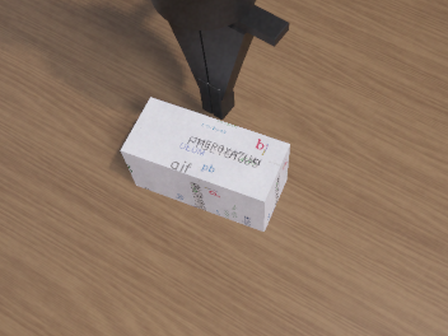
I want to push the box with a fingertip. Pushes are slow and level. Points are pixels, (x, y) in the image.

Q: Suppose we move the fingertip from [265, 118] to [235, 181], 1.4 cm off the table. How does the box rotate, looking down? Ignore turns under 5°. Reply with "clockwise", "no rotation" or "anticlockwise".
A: clockwise
